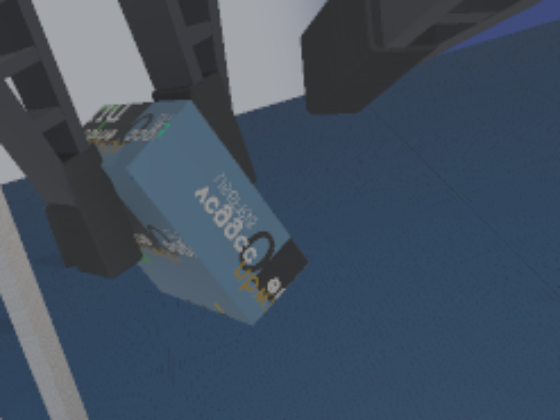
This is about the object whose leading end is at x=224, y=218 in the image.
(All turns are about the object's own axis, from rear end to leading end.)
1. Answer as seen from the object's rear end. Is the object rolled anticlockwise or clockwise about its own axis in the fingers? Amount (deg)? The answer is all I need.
16° clockwise
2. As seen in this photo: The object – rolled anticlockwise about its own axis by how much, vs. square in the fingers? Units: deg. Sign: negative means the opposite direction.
16
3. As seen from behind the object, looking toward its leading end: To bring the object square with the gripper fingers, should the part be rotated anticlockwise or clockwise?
Anticlockwise
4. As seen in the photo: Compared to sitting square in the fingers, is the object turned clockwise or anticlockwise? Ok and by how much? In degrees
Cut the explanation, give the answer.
16° anticlockwise
